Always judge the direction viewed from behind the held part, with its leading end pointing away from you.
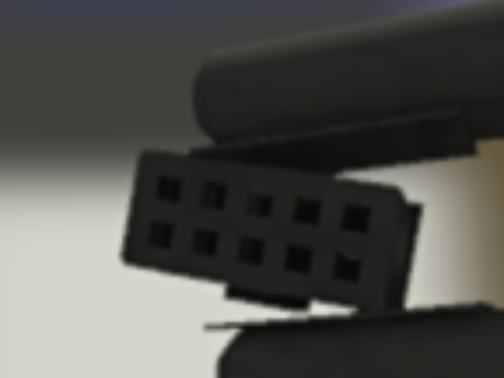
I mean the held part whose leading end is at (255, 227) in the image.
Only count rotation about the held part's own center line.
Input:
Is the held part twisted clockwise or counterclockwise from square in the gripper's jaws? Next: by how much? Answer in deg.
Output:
16 degrees counterclockwise
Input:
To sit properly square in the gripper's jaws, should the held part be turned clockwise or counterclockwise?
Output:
clockwise
